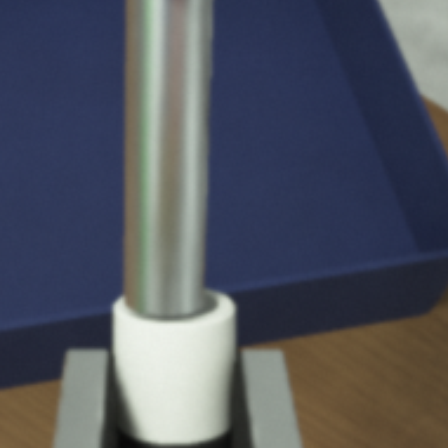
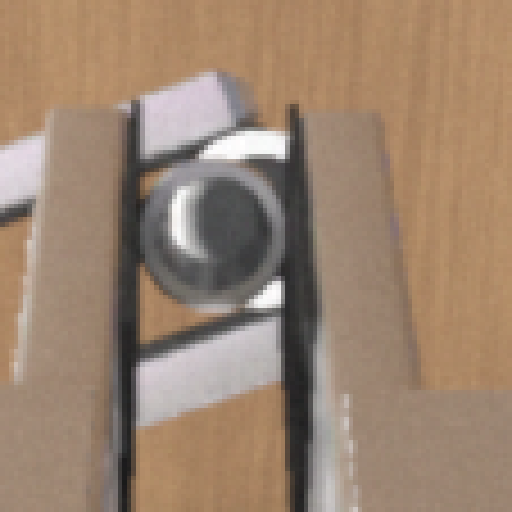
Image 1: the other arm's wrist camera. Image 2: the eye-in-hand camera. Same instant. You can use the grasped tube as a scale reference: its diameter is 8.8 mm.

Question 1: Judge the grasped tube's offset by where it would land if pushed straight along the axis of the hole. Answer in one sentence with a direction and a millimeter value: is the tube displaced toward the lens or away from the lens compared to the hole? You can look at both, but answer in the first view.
It is displaced 3 mm toward the lens.

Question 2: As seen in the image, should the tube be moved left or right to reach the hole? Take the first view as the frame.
Right

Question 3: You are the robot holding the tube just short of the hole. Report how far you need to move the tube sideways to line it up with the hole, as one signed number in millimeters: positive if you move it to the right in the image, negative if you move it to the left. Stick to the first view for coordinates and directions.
+1 mm
